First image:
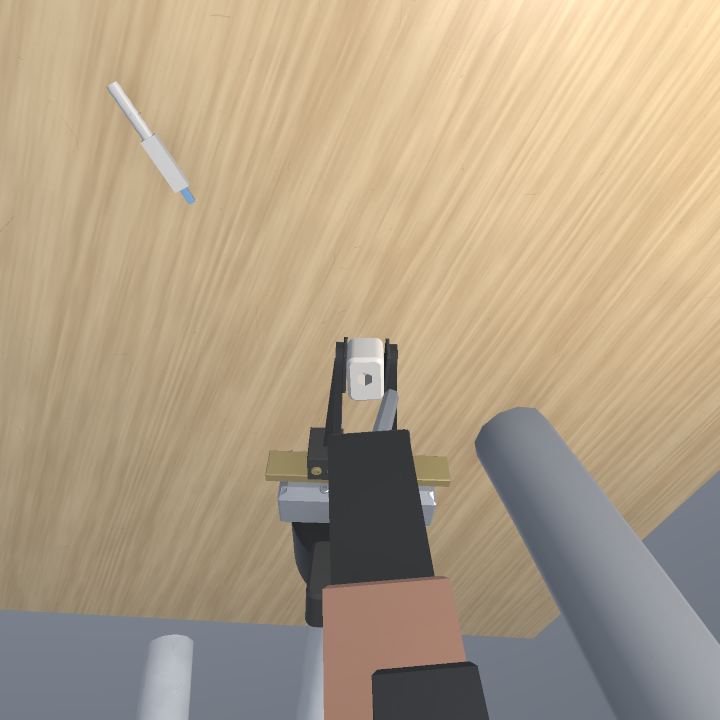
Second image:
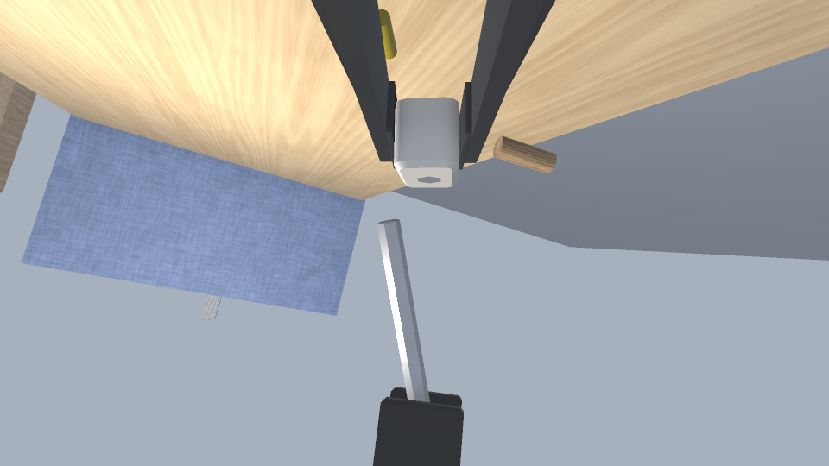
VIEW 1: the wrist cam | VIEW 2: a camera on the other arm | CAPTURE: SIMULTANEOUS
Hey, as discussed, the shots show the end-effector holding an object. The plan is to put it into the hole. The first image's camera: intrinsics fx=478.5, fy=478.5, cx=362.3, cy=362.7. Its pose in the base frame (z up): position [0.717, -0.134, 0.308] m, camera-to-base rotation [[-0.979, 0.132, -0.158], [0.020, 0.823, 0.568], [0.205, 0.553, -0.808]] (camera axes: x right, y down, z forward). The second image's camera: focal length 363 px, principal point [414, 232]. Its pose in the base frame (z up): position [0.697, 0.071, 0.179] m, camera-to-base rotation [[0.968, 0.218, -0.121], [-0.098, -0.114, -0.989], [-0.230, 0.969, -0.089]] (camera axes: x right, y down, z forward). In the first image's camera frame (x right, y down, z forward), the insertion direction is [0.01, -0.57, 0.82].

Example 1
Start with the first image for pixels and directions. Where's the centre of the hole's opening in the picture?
[364, 379]
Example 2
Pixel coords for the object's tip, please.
[391, 395]
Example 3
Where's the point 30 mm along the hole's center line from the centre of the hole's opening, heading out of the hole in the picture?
[364, 430]
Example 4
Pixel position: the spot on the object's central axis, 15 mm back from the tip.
[387, 411]
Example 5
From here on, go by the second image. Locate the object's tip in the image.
[388, 220]
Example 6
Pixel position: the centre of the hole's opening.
[429, 180]
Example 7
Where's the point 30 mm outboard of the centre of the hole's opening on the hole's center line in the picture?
[427, 299]
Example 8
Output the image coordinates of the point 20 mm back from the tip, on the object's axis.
[401, 295]
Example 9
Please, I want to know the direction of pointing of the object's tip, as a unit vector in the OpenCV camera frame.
[-0.16, -0.98, -0.14]
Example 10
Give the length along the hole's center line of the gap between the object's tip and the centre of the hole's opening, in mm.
11 mm
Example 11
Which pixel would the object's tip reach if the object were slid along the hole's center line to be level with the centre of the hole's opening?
[389, 180]
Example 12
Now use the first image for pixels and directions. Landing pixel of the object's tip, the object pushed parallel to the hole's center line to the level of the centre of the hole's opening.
[390, 379]
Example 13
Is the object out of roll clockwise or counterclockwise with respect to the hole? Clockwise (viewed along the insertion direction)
counterclockwise
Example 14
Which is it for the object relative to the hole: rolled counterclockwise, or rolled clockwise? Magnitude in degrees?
counterclockwise, 13 degrees
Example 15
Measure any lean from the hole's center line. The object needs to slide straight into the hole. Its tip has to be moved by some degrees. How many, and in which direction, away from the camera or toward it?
16 degrees, toward the camera.
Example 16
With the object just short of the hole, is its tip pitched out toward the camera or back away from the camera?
Back away from the camera
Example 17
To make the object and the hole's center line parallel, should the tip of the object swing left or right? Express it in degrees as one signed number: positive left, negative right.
8
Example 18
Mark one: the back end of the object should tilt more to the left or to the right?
right
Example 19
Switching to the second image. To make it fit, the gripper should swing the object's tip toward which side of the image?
Right
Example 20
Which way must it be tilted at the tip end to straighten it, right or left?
right
